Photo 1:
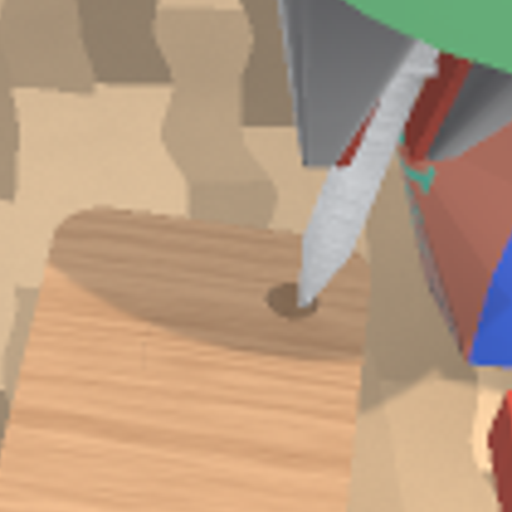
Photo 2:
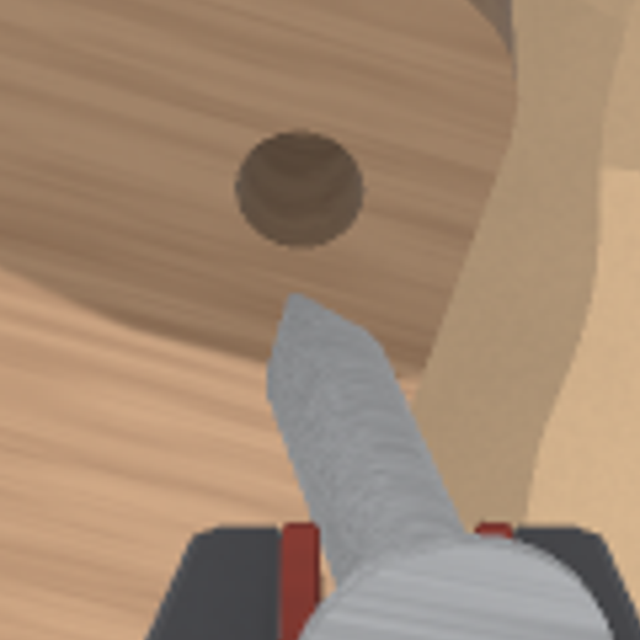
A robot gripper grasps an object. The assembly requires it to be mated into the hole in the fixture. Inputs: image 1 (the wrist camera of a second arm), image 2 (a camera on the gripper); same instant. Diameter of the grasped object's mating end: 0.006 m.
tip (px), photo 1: (303, 304)
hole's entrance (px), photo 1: (292, 300)
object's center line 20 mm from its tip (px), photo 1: (358, 168)
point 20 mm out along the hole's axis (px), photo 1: (316, 175)
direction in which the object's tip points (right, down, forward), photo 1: [-0.18, 0.71, 0.68]
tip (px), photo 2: (296, 301)
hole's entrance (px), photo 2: (299, 190)
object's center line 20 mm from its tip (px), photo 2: (370, 485)
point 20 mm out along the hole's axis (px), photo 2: (287, 395)
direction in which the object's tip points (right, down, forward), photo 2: [-0.19, -0.53, 0.82]
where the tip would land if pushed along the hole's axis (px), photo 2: (297, 268)
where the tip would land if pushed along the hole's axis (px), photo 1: (299, 325)
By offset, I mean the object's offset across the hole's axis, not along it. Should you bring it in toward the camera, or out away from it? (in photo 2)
In toward the camera
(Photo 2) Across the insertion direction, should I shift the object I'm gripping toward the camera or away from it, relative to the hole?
I should shift it toward the camera.
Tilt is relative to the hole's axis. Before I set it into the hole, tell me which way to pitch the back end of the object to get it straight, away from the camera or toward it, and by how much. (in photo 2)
Away from the camera by 5.3°
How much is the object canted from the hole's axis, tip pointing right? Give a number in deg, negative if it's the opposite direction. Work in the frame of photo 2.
-10.9
